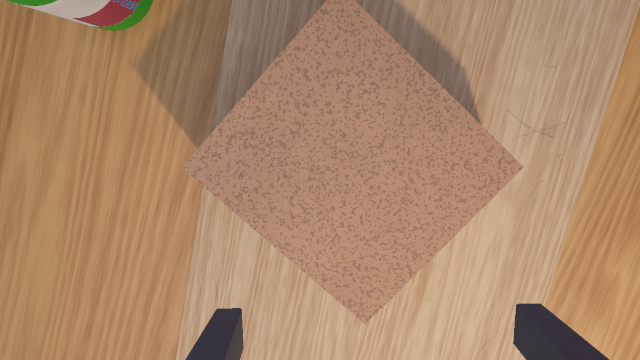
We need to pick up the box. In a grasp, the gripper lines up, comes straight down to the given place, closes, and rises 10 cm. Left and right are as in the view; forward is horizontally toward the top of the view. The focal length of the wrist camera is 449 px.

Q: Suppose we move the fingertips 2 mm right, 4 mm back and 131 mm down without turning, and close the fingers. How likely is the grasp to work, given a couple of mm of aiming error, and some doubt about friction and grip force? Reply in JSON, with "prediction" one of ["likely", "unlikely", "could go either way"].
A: {"prediction": "unlikely"}
